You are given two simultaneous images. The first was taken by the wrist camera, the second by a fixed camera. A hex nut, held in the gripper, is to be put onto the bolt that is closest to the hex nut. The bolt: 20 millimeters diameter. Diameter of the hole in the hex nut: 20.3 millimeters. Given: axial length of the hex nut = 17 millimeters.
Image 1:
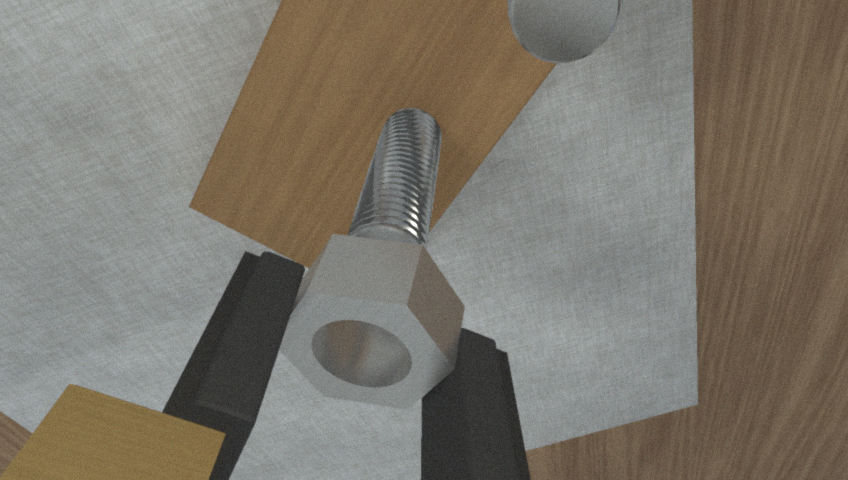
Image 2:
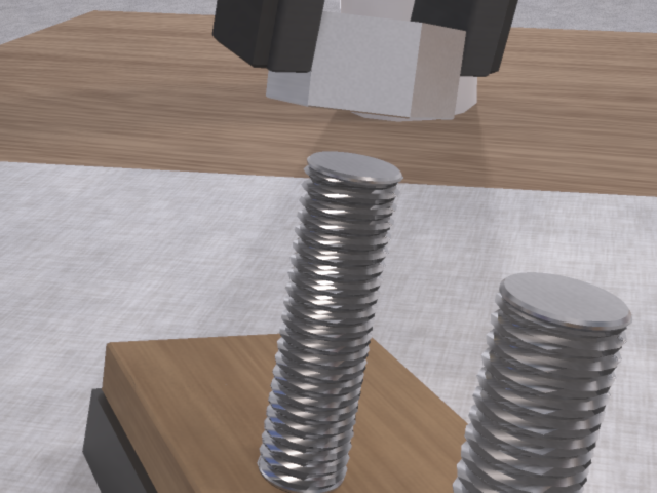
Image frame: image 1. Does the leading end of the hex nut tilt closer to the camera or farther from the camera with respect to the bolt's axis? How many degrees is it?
closer, 7°

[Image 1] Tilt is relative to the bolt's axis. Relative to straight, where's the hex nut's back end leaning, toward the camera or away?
It's leaning away from the camera.
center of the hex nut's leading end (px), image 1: (380, 294)
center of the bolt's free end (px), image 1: (383, 261)
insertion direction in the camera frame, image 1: [0.08, -0.56, 0.83]
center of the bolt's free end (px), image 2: (355, 164)
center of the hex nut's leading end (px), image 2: (359, 108)
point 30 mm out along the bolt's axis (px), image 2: (381, 12)
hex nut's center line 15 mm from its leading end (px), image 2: (369, 30)
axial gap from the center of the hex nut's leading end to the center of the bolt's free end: 11.3 mm
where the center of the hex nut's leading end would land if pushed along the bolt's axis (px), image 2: (349, 163)
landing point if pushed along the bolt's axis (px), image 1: (387, 263)
